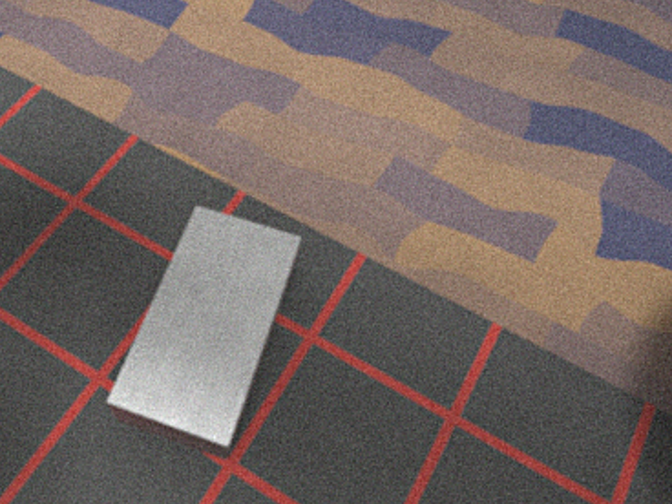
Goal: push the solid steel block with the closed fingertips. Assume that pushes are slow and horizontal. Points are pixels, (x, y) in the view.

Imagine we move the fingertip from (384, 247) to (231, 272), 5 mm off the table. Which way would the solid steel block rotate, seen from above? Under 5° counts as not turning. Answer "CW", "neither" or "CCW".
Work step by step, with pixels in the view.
In the view, it goes mostly left.
The center of mass is at (210, 327). Projected to the push's height, it's at (210, 334).
The push's line passes above the center of mass.
Pushing left, above the center of mass, turns it counterclockwise.
Answer: CCW
